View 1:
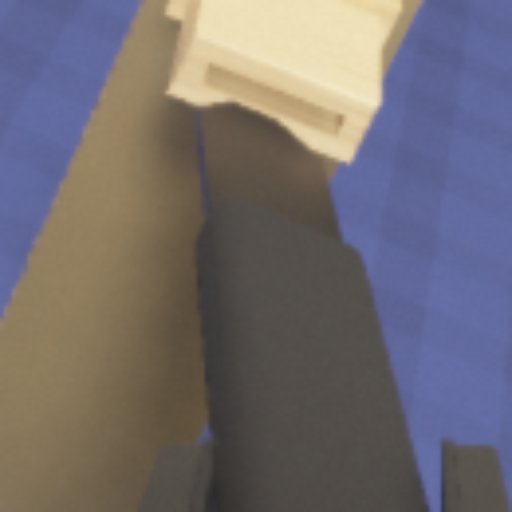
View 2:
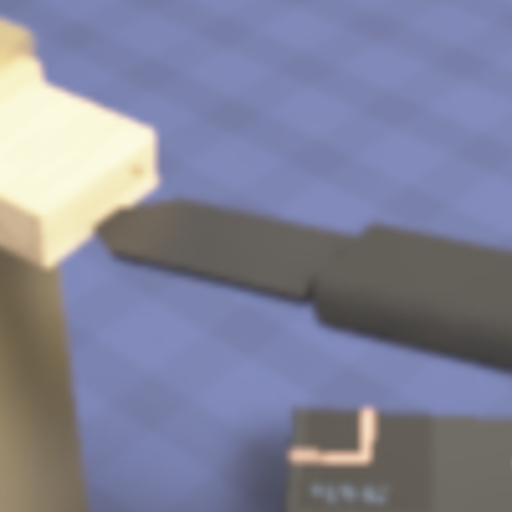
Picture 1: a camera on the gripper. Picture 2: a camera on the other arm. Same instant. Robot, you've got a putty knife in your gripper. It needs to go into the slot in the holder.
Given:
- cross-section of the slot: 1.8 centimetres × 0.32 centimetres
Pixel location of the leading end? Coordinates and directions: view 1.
x=254, y=112
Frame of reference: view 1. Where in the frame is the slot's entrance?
x=273, y=100
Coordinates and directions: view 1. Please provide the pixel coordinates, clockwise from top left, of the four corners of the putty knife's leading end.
x=233, y=100, x=278, y=119, x=275, y=124, x=230, y=105
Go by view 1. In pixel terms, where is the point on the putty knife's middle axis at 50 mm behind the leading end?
x=287, y=298
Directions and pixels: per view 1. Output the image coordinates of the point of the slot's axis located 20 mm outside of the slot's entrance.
x=263, y=185
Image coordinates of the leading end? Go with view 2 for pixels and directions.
x=104, y=217
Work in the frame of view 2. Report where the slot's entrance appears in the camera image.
x=102, y=199
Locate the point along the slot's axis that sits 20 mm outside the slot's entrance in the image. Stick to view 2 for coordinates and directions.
x=212, y=249
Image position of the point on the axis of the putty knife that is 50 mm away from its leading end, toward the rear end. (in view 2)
x=412, y=288
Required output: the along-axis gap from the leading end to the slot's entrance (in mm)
1.7 mm
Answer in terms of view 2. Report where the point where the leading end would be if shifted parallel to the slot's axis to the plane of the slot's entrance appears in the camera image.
x=95, y=213
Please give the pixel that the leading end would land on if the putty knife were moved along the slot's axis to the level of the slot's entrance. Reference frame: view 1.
x=255, y=105
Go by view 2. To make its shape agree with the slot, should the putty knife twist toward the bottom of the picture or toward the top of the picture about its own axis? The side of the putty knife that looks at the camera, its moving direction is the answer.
down
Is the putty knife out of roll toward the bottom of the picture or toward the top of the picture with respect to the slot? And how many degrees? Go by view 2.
up, 4 deg
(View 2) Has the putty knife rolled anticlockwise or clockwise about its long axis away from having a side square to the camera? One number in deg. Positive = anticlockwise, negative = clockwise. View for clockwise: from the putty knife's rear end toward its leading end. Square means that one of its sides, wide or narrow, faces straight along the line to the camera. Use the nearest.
36
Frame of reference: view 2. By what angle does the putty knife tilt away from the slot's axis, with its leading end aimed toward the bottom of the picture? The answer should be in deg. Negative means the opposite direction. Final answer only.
10
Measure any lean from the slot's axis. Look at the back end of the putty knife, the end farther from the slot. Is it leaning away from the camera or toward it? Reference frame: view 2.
Toward it
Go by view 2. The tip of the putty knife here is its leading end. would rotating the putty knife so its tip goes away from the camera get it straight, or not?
no
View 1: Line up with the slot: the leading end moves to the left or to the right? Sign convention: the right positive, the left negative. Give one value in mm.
2.1
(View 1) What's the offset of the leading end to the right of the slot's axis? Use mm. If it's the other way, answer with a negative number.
-2.1
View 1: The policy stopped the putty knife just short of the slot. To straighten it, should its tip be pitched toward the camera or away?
Its tip should be pitched toward the camera.
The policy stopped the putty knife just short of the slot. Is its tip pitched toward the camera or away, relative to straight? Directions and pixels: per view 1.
Its tip is pitched away from the camera.
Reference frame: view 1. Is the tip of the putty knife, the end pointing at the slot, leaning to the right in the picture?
No
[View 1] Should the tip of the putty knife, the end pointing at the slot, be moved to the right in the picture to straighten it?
Yes
